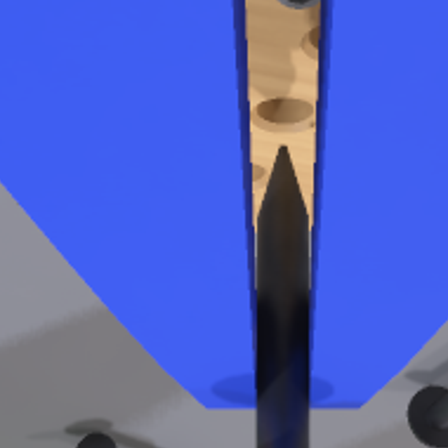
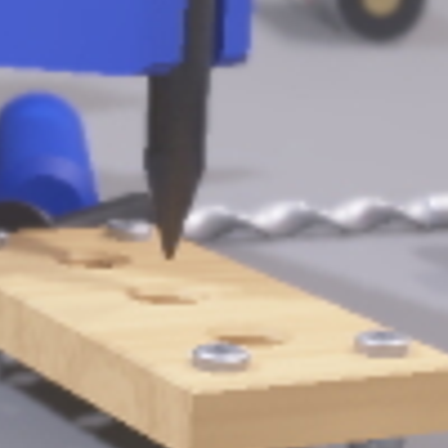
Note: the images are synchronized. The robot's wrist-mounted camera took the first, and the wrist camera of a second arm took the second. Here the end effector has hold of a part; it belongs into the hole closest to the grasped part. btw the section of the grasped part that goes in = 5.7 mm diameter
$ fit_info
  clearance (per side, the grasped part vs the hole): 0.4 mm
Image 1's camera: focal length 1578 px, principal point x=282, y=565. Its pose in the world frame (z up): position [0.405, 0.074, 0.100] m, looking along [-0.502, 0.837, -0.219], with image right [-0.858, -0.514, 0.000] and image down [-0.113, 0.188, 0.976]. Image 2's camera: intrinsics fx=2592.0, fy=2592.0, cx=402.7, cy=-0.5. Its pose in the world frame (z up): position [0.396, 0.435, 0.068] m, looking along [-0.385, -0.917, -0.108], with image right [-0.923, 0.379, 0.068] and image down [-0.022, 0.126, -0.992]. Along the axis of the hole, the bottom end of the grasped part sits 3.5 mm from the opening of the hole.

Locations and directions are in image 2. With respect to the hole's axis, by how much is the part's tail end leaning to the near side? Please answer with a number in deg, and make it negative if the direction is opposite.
0

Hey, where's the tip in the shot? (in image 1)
x=283, y=146

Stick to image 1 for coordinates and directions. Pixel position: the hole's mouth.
x=285, y=116

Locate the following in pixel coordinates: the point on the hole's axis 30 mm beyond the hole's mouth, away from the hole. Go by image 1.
x=285, y=374

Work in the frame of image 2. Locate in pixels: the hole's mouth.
x=166, y=295

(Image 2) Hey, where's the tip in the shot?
x=168, y=258

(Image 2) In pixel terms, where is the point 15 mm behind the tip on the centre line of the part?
x=178, y=97

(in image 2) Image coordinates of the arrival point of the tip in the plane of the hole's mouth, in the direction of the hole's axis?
x=166, y=295

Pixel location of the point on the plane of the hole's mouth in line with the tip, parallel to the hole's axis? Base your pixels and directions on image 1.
x=283, y=117
